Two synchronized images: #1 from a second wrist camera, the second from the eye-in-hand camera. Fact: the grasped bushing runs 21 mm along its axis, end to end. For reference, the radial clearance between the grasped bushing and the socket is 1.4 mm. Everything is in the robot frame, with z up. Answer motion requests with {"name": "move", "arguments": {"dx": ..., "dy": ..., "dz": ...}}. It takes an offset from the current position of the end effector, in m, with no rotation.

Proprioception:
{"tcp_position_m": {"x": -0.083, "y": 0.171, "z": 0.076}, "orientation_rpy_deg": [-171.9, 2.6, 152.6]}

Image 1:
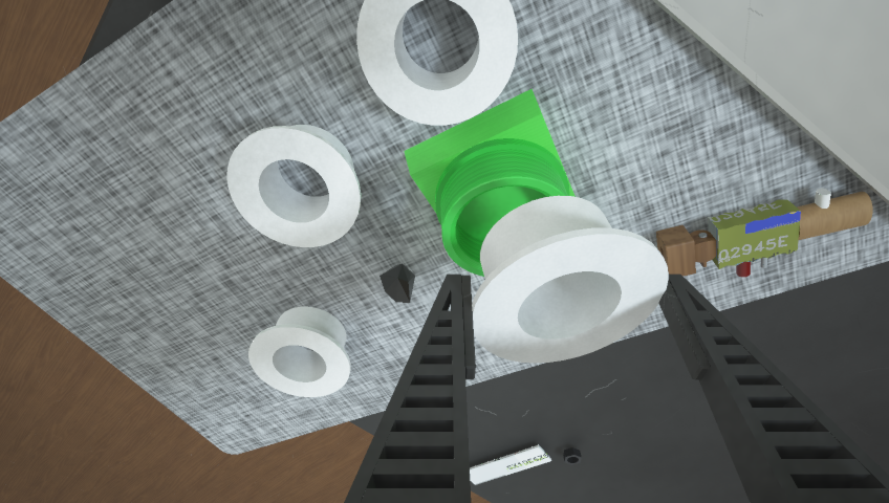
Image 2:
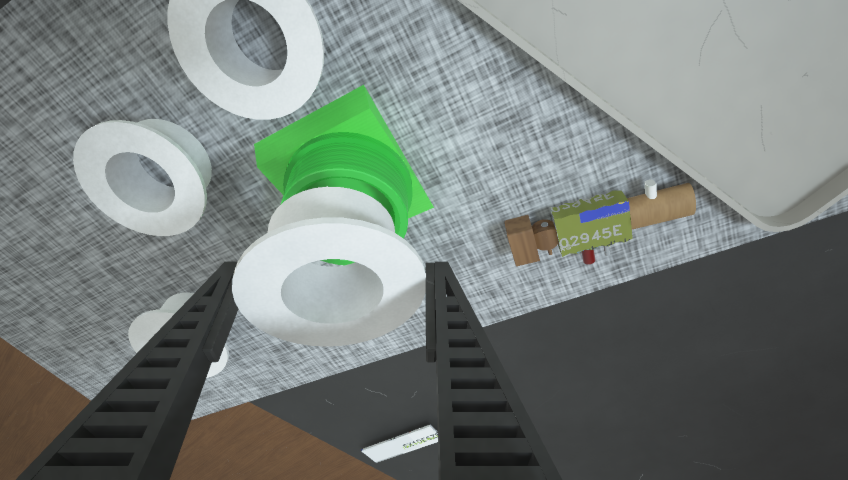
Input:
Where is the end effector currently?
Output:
{"x": -0.083, "y": 0.171, "z": 0.076}
